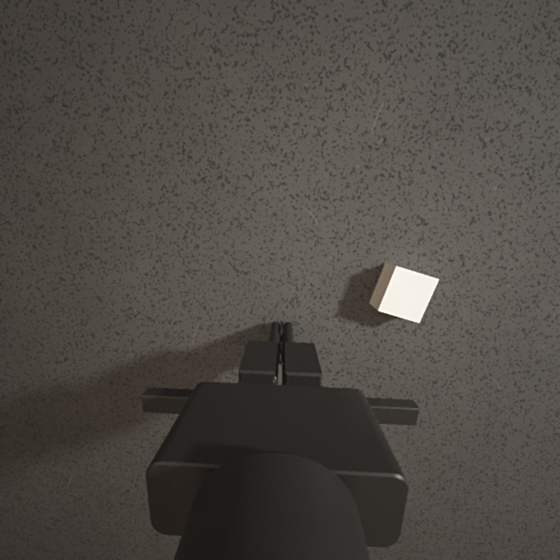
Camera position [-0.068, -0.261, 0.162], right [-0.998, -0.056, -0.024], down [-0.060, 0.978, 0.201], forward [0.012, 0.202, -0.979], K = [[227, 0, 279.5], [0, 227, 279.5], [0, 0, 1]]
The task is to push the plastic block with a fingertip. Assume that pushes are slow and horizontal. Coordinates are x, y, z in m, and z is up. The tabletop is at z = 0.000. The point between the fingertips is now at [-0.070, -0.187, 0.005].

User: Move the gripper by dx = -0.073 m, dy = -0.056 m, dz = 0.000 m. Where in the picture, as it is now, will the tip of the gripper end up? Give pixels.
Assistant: [392, 266]

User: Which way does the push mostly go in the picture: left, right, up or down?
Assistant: right

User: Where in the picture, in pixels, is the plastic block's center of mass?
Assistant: [401, 292]

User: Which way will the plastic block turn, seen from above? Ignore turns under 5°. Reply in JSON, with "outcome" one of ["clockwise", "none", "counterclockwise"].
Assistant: {"outcome": "clockwise"}
